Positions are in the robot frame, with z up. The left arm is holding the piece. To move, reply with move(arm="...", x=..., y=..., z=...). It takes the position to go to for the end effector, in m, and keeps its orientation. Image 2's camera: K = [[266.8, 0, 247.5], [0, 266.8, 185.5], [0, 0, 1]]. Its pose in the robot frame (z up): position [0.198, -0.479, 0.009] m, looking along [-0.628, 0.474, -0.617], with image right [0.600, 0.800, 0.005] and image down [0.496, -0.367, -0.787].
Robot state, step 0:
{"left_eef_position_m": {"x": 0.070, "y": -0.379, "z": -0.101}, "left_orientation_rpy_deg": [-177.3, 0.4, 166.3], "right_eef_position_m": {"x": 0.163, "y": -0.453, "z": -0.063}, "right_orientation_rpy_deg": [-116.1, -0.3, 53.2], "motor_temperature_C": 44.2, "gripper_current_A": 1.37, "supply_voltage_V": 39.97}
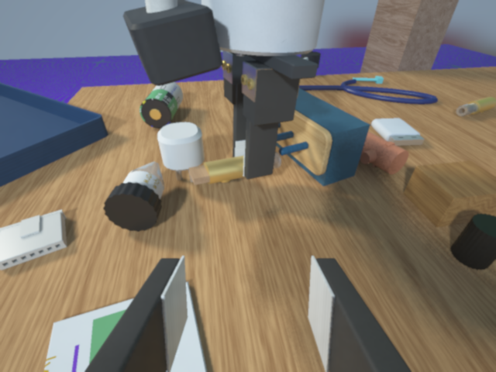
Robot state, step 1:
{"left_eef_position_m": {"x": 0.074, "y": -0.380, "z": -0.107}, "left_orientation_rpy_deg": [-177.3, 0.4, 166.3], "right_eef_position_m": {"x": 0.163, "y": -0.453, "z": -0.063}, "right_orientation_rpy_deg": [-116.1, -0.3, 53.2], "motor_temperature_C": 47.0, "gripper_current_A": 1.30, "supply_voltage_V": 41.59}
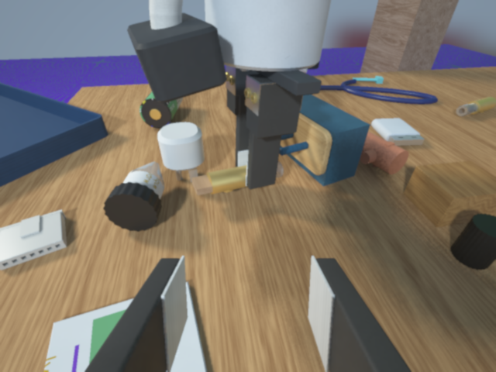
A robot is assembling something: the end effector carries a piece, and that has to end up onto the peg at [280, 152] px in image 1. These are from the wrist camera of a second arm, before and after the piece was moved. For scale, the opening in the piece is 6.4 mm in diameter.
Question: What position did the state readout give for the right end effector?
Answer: {"x": 0.163, "y": -0.453, "z": -0.063}
